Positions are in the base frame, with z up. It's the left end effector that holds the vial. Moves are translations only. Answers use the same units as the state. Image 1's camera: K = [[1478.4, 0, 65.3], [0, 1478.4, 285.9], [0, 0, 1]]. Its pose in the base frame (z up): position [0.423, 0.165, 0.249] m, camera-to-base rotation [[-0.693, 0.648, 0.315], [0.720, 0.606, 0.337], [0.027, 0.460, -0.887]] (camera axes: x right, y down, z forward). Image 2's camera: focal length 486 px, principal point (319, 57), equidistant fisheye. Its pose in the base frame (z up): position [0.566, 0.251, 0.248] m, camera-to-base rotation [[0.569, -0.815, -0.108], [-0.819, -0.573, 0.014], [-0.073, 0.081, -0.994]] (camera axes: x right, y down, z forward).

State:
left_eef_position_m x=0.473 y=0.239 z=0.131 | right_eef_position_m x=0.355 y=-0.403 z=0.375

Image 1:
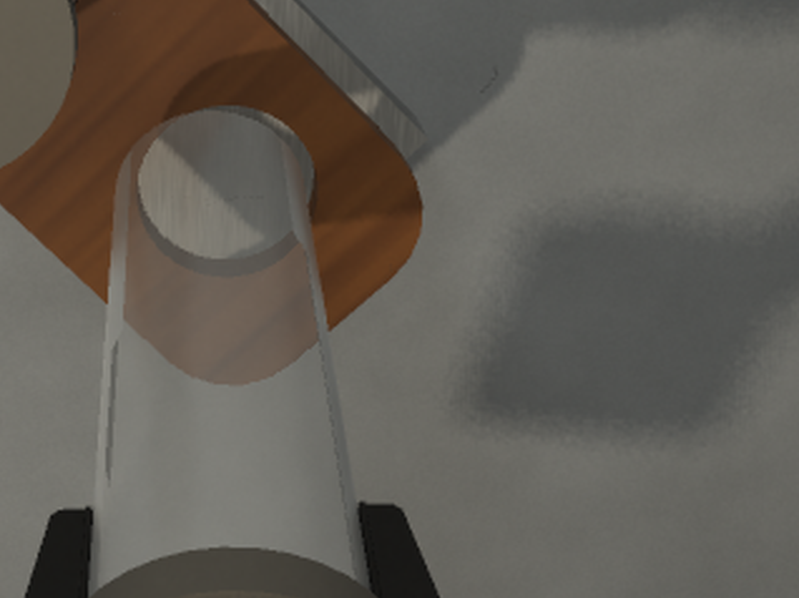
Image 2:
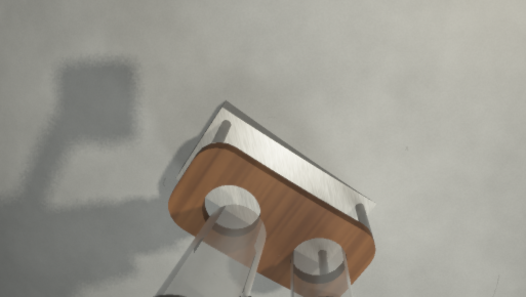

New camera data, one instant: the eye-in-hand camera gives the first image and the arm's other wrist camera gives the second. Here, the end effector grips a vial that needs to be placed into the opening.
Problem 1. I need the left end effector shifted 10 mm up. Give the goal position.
x=0.473 y=0.239 z=0.141
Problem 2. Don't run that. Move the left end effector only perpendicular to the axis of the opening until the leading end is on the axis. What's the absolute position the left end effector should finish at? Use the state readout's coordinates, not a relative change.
x=0.474 y=0.244 z=0.132
